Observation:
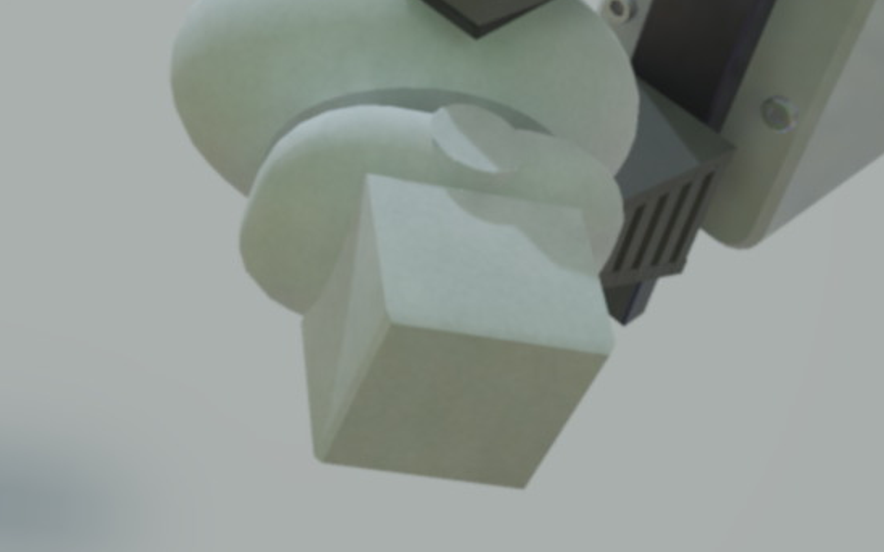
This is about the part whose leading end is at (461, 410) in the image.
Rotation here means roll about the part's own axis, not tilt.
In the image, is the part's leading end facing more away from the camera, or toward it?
toward
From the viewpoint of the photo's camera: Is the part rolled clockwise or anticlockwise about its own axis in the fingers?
clockwise
